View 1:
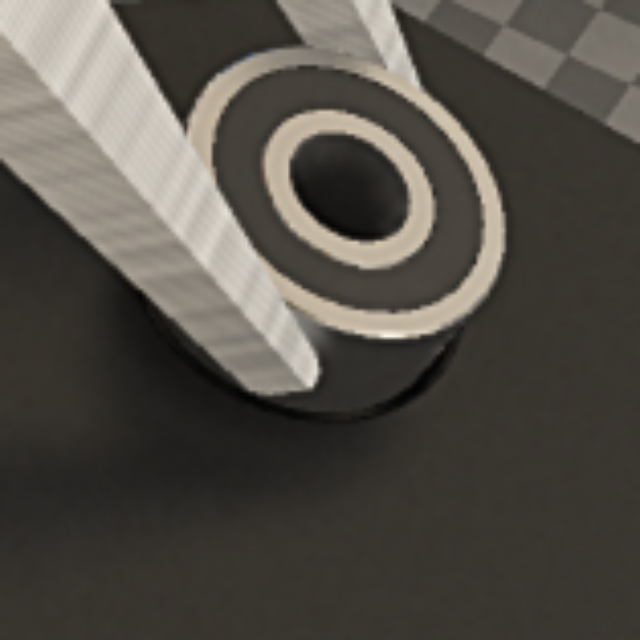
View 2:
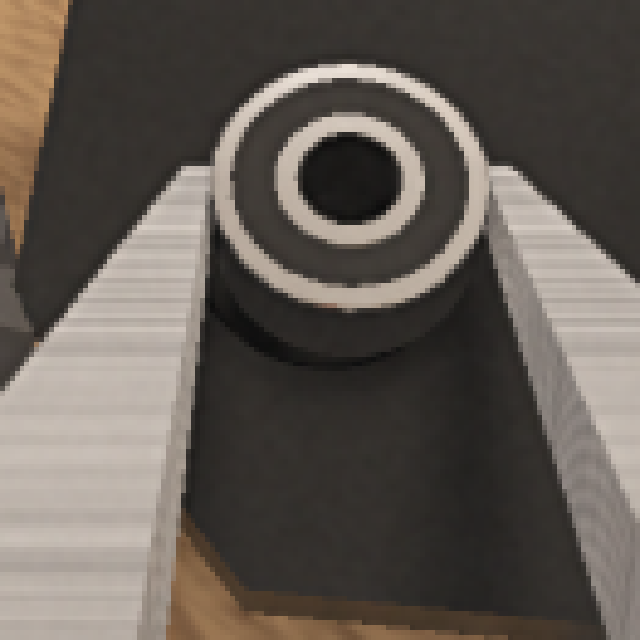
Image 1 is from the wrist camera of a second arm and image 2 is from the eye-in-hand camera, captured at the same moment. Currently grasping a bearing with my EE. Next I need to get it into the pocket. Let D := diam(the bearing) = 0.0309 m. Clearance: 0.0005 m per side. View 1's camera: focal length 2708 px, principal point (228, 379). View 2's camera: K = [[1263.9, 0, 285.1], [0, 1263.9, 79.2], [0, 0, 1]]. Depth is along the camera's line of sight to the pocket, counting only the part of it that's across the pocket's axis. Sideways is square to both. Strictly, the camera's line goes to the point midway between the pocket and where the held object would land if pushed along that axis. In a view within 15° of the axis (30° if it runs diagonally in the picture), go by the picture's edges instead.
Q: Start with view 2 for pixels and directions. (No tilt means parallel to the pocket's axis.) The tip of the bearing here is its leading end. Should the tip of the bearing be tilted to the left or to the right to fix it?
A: The tip should be tilted to the left.
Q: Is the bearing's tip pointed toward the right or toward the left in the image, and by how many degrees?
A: Toward the right, 3°
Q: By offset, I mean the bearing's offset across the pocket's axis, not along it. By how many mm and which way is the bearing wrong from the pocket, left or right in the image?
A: 2.4 mm right
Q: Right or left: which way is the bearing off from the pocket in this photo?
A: It's off to the right.
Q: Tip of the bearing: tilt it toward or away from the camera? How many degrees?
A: Away, 5°
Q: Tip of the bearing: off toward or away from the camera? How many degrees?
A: Toward, 5°
